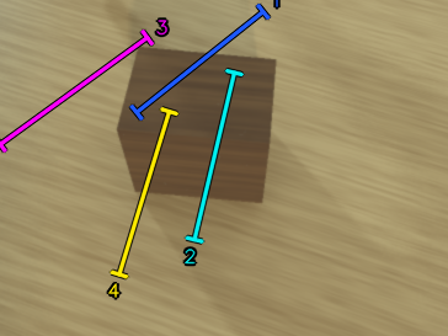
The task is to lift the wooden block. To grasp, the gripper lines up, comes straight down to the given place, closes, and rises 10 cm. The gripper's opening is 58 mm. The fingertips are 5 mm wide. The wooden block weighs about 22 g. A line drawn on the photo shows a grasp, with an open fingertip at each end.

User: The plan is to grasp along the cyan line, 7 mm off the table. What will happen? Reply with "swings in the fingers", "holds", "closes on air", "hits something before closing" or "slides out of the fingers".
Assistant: holds
